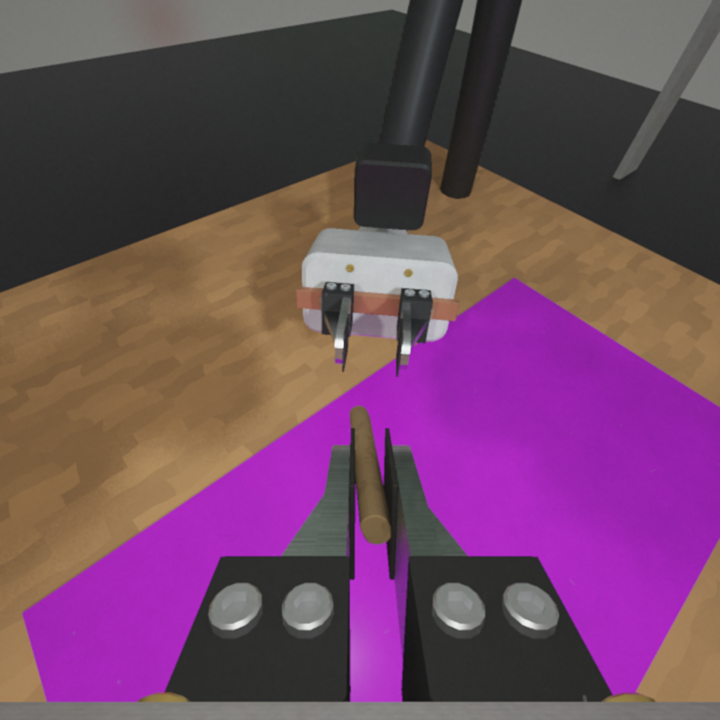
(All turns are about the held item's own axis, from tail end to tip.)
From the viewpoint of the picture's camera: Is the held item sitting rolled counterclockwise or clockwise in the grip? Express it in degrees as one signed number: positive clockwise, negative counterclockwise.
-22
